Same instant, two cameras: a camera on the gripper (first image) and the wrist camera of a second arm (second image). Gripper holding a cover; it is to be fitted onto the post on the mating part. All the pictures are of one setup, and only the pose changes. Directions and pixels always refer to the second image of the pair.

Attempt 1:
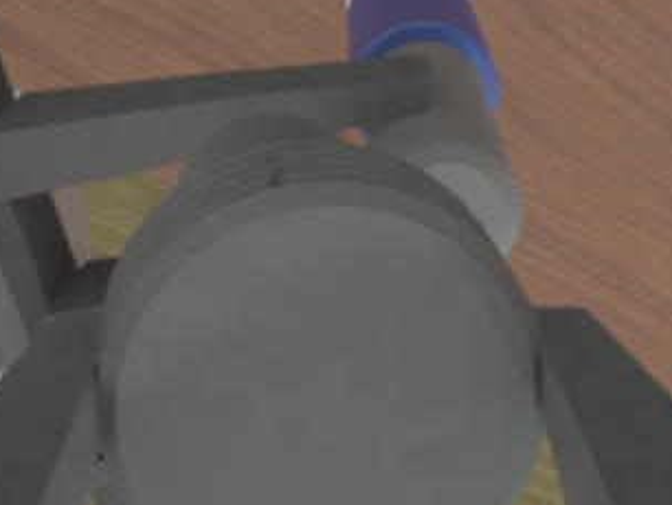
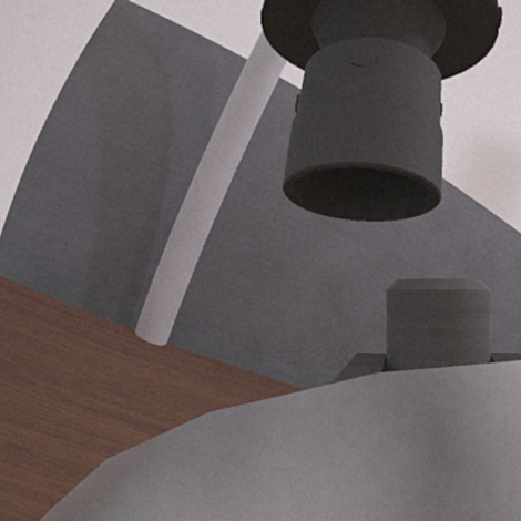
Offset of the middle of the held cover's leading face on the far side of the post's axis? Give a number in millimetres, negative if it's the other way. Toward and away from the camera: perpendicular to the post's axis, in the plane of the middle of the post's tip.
-19
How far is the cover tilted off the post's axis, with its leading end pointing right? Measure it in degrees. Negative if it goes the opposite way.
-2.6
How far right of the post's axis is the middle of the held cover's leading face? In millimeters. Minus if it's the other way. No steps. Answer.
-13
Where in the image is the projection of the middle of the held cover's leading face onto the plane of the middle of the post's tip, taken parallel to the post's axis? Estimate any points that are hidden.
(361, 276)

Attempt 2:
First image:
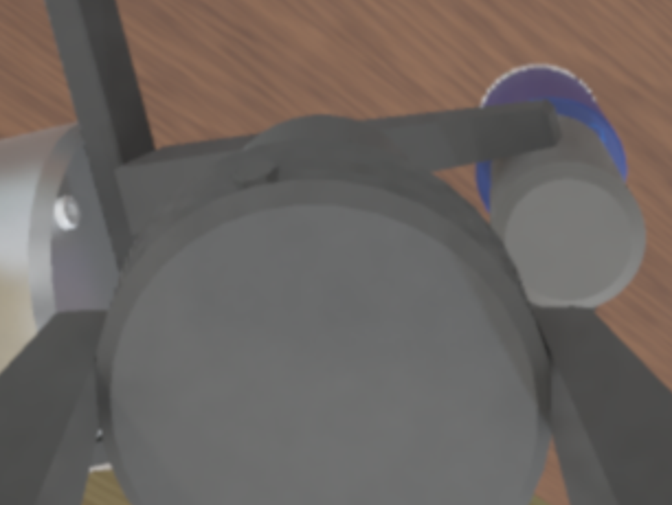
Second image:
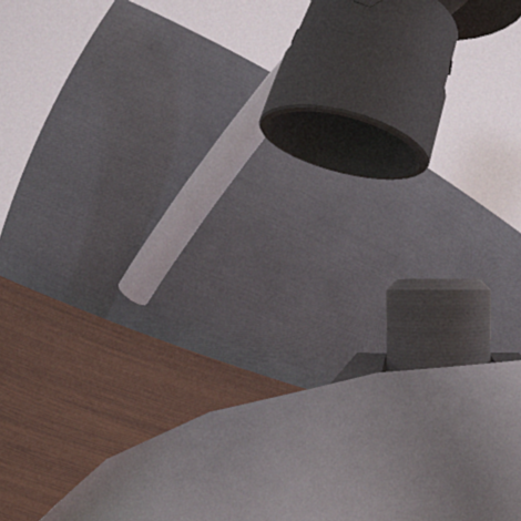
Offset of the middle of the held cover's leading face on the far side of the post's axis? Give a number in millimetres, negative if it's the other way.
-27
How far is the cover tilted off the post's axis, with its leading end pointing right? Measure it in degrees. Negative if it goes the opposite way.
-13.2
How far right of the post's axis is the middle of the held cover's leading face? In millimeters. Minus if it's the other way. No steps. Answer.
-16
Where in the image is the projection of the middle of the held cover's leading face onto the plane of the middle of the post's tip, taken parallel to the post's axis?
(340, 274)

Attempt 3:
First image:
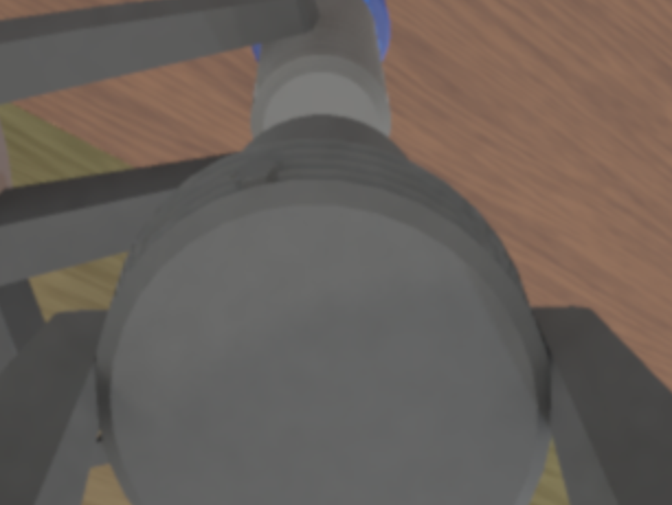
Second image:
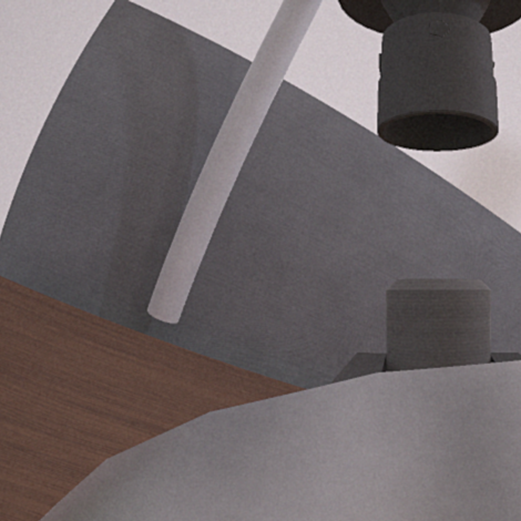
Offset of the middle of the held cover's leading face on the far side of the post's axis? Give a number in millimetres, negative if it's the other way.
0
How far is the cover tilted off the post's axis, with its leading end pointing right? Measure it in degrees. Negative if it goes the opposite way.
0.0
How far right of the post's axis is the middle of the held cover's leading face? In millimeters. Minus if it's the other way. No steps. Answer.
0
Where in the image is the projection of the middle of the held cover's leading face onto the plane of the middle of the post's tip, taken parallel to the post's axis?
(438, 279)

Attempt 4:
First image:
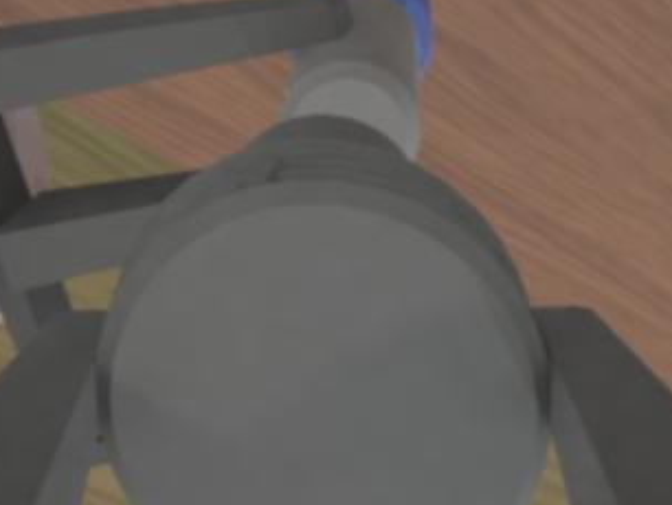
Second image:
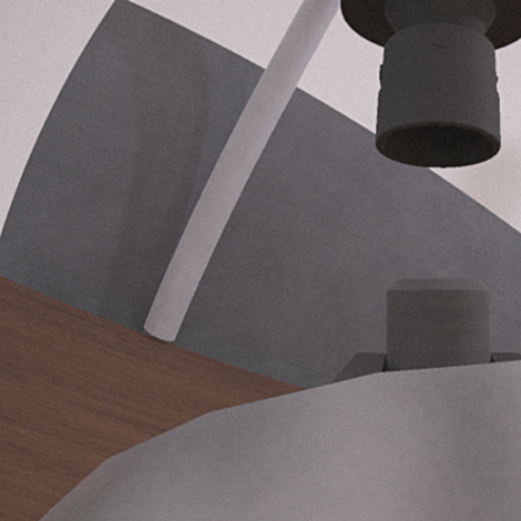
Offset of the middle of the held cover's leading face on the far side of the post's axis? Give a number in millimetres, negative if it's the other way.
-2
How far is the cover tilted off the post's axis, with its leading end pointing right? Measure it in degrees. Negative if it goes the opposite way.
-1.4
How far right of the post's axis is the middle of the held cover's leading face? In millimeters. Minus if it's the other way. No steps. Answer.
0
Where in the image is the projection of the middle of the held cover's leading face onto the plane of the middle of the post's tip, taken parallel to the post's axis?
(438, 279)

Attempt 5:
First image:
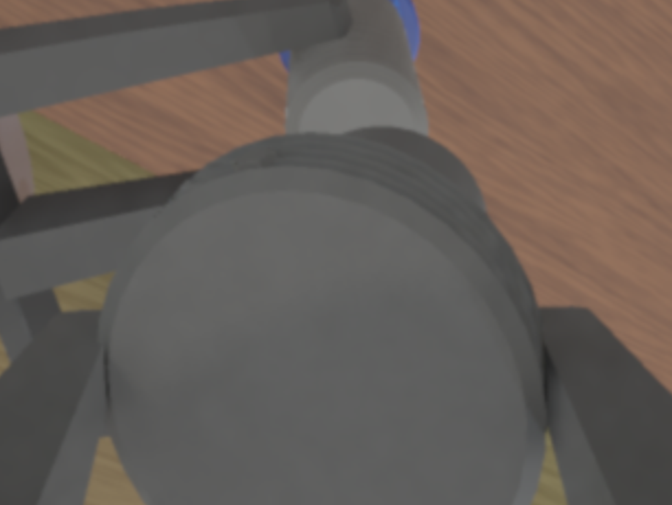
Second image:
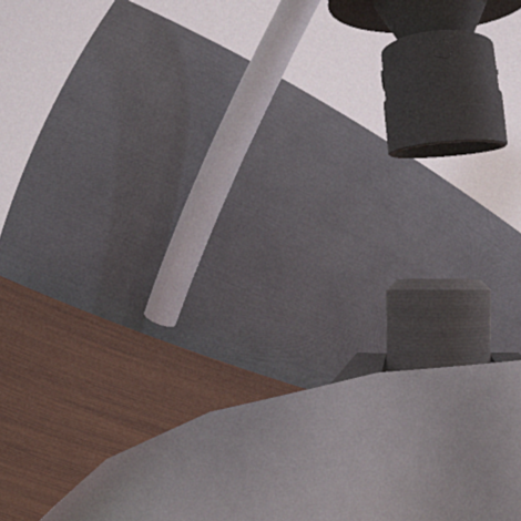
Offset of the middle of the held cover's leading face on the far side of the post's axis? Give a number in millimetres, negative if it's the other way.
2
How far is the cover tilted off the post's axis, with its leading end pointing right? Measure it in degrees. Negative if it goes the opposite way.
4.9
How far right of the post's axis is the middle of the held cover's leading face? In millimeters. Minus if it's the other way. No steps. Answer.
2
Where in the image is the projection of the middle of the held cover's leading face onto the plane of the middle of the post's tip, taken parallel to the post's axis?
(448, 280)
